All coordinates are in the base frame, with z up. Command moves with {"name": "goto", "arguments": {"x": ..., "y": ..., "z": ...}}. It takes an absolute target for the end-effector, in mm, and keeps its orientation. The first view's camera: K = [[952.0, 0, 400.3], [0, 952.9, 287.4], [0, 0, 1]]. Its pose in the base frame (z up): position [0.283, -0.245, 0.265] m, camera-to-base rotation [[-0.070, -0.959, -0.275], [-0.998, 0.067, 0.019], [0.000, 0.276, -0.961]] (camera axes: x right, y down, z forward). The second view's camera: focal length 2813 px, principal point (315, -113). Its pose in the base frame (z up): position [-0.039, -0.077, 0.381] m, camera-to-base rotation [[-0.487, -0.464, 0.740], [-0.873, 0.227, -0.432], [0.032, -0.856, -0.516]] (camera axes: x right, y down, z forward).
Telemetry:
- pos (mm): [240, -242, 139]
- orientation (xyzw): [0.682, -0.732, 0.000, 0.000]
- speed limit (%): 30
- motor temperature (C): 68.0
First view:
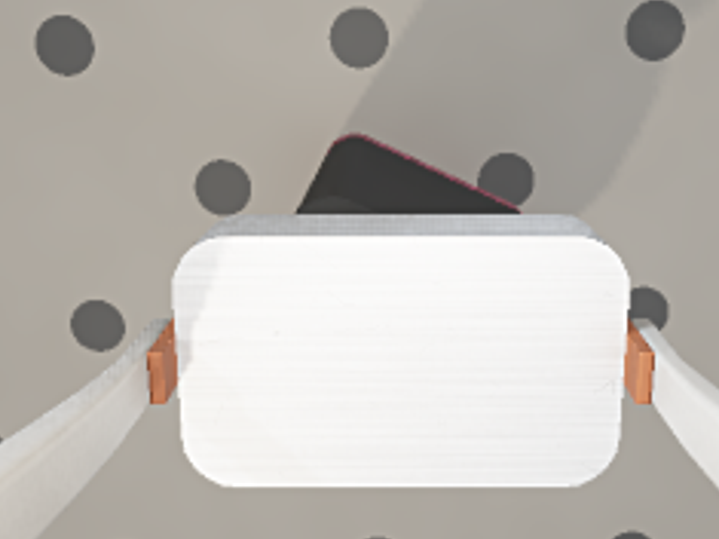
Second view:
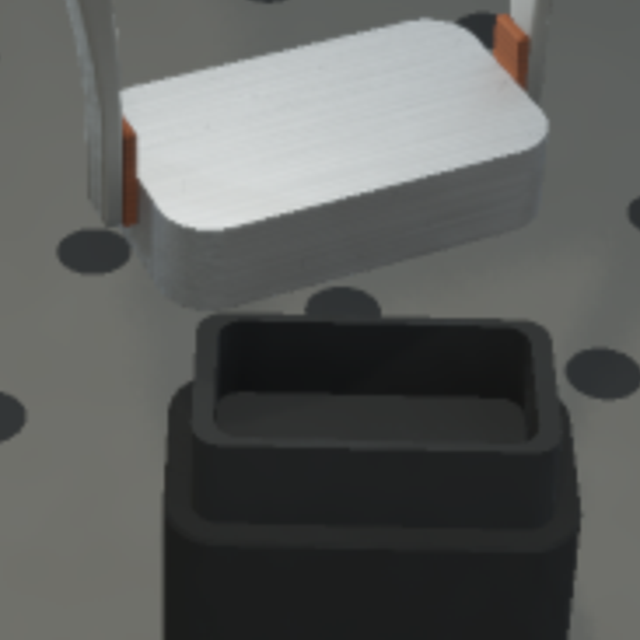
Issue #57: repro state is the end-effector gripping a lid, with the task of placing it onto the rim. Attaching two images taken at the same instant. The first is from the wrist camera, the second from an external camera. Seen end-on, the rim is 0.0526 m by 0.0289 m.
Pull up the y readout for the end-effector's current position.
-242 mm
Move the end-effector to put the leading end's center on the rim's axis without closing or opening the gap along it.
{"name": "goto", "arguments": {"x": 226, "y": -244, "z": 139}}
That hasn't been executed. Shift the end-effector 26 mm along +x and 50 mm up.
{"name": "goto", "arguments": {"x": 266, "y": -242, "z": 189}}
